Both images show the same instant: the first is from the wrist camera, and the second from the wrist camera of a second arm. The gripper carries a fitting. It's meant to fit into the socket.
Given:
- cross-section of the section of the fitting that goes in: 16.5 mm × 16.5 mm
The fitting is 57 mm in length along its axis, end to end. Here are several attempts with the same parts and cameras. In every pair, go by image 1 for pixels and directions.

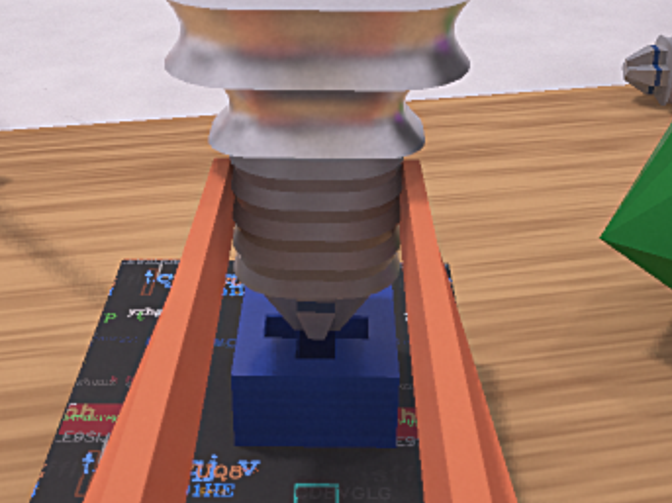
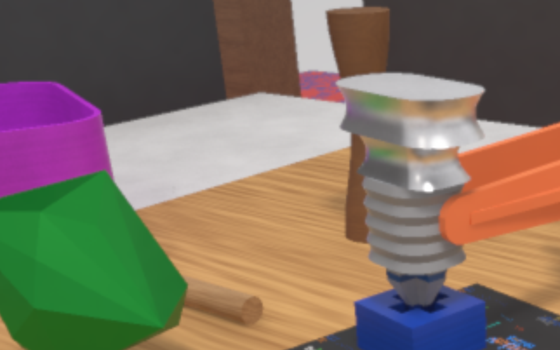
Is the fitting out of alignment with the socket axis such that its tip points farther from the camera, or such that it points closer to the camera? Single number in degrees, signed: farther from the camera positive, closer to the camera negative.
0
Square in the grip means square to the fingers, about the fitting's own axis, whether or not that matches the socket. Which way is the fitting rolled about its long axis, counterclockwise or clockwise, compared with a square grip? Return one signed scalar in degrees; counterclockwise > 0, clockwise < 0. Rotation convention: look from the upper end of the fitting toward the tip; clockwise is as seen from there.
0
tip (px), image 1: (317, 325)

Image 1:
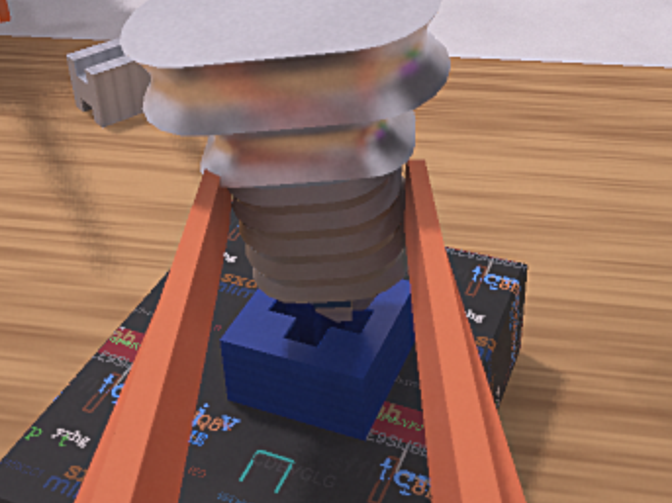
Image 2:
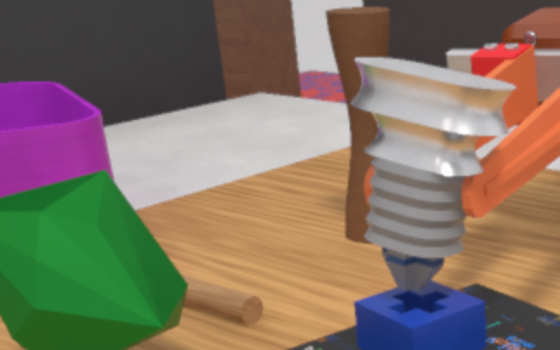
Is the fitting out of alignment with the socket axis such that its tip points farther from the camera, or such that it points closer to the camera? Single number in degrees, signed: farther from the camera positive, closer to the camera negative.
6
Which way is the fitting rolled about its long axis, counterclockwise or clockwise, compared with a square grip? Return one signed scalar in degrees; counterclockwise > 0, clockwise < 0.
-4
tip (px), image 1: (345, 305)

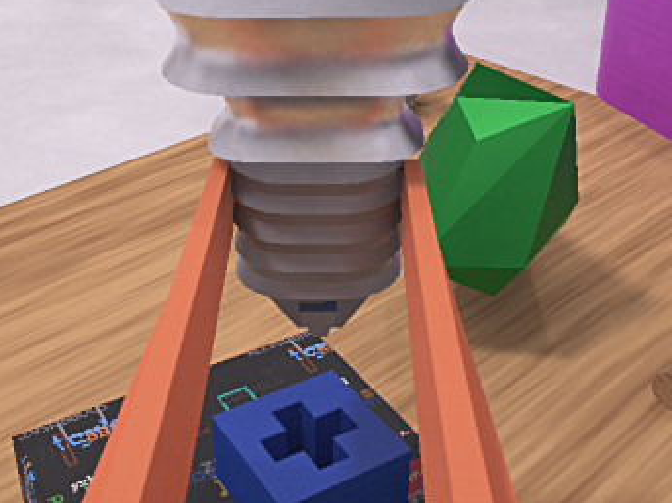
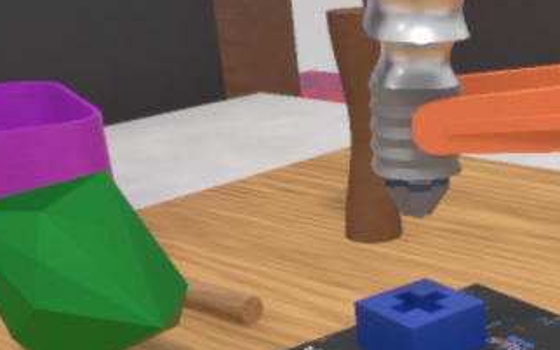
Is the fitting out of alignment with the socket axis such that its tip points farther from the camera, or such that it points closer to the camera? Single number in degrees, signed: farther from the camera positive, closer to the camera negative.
2
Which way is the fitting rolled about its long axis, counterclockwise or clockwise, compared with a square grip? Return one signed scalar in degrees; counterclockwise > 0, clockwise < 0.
0
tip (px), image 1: (319, 322)
